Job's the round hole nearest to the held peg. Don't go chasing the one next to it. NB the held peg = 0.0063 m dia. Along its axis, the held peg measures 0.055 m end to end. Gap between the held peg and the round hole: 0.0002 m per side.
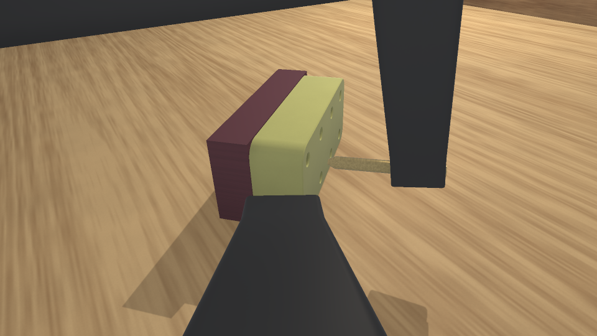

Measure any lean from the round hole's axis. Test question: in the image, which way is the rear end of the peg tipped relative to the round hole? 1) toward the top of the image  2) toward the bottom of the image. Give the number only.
1
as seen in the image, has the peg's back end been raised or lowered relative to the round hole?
it's been raised.
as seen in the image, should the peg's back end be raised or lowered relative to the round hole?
it should be lowered.
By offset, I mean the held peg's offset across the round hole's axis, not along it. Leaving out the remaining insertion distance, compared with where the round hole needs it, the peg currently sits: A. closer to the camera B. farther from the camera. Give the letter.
A
